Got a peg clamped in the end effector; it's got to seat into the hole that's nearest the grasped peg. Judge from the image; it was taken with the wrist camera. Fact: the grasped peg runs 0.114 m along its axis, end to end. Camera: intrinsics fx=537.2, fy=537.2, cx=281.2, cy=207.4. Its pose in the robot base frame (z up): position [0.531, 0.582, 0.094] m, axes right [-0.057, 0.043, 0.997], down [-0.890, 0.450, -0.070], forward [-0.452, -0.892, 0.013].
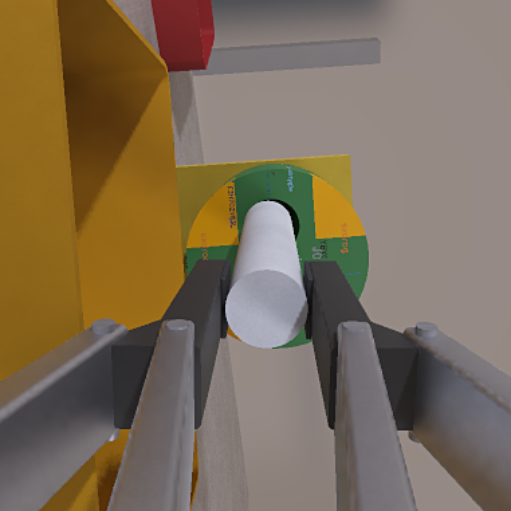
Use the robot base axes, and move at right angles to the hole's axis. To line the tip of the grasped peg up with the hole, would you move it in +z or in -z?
+z
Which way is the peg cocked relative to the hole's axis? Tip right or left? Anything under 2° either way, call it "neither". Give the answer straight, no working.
neither
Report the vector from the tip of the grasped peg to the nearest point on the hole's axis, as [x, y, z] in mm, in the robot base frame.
[-2.6, 0.9, 1.9]
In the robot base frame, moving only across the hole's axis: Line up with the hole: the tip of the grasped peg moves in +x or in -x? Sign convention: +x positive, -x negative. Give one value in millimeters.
-2.6
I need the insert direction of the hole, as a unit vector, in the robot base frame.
[-0.33, -0.94, 0.00]
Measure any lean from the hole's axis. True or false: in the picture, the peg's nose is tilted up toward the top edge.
True
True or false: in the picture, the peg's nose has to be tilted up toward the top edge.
False
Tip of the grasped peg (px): x=267, y=224
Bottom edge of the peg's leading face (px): x=268, y=247
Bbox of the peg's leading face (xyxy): [244, 201, 291, 246]
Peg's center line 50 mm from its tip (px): x=267, y=250
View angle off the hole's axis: 9.6°
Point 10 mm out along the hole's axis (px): x=272, y=229
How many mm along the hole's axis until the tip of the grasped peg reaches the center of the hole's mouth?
Hard to tell when looking along the axis: probably 3 to 31 mm. A look from the side would settle it.
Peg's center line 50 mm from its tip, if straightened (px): x=267, y=244
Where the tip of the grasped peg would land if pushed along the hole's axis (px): x=268, y=221
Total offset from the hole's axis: 3.4 mm
